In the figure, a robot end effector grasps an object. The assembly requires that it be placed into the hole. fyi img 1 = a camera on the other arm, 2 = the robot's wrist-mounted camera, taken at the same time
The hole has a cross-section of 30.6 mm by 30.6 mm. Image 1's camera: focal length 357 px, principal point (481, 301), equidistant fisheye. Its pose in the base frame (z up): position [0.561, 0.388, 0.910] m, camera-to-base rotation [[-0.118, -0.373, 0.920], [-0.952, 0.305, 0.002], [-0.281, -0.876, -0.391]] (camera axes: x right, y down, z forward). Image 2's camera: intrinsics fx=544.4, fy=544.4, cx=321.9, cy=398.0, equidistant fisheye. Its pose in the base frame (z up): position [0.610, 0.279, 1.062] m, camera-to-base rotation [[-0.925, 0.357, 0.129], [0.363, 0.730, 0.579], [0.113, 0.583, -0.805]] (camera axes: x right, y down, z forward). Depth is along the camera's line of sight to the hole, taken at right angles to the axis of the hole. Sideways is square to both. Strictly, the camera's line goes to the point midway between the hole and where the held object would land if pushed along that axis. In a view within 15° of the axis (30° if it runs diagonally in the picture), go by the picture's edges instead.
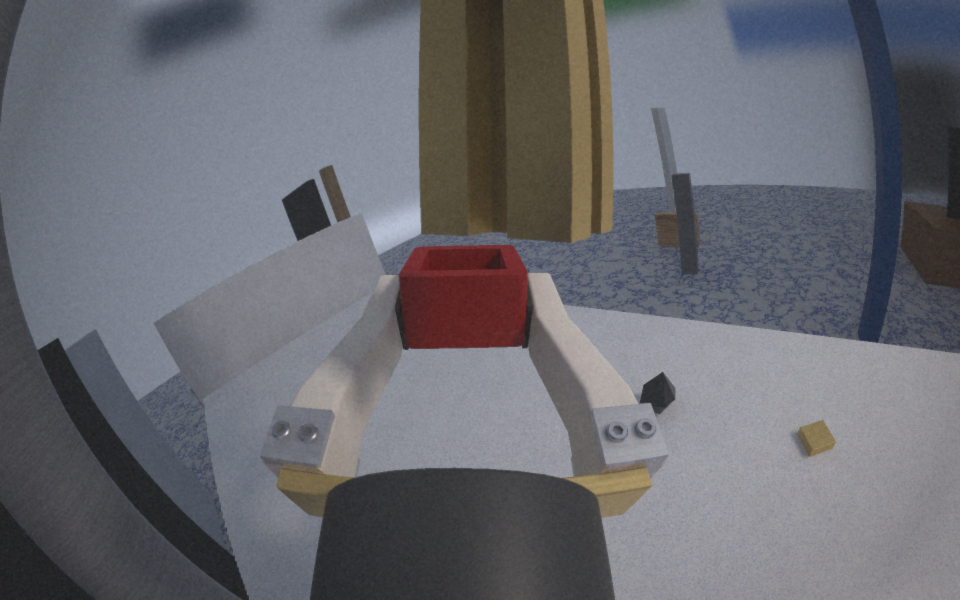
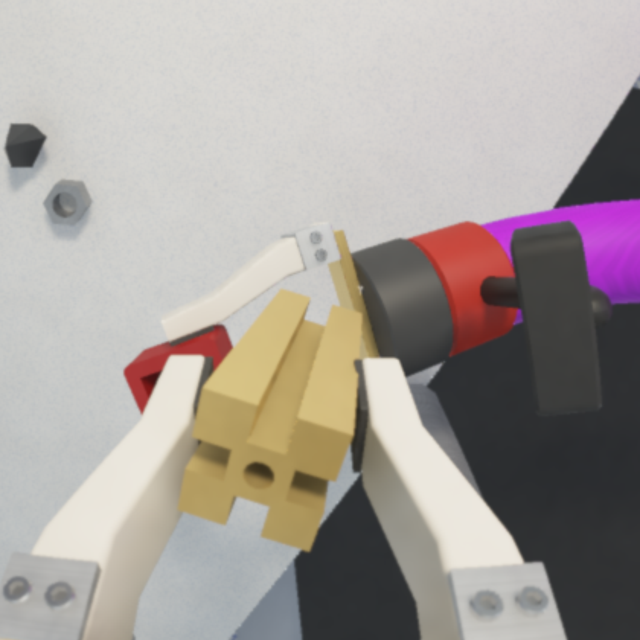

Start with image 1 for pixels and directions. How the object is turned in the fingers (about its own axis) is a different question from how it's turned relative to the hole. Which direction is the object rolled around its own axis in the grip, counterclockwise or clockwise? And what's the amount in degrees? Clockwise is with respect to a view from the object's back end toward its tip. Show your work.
Across its tip, its midline runs from (465, 227) to (595, 235)
Square in the fingers, that would run from (457, 229) to (598, 233)
So it's rolled about 15° clockwise
Final answer: 15 deg clockwise
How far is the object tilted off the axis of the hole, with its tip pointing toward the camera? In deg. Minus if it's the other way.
6
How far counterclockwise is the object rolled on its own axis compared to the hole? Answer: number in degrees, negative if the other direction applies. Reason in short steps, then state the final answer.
Across its tip, its midline runs from (465, 227) to (595, 235)
Matched to the hole, that would run from (452, 231) to (593, 231)
So it's rolled about 35° clockwise
Final answer: -35
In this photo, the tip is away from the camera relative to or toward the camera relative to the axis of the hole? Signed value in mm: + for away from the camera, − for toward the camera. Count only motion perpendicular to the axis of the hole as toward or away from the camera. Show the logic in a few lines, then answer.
Image 1: tip at (525, 230), hole at (463, 258)
Image 2: tip at (309, 339), hole at (184, 399)
Let g be the gap along the axis, d the offset away from image 1's camera, and s the offset to the right in image 1
s ≈ 16.6 mm
In image 1 it looks 5.5 mm out along the axis: 0.97 g + 0.26 d - 0.02 s = 5.5
In image 2 it looks 26.2 mm across the axis (right is positive): -0.64 d - 0.76 s = 26.2
Solving: g = 22.3 mm, d = -60.6 mm
Final answer: -60.6
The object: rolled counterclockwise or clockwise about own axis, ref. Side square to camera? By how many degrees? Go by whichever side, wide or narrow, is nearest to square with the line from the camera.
26 deg clockwise
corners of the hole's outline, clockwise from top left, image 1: (428, 249), (499, 248), (507, 269), (419, 270)
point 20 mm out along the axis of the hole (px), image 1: (462, 206)
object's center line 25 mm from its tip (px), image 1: (524, 111)
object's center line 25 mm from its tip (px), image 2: (301, 361)
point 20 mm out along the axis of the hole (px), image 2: (173, 417)
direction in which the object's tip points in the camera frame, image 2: [0.09, -0.39, 0.92]
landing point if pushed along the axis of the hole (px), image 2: (310, 325)
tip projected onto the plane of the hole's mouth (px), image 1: (521, 328)
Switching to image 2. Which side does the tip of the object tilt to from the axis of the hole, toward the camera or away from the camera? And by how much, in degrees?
4 deg toward
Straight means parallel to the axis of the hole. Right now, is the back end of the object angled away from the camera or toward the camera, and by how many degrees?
Away from the camera, 4 degrees
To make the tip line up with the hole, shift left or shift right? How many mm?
36.1 mm left
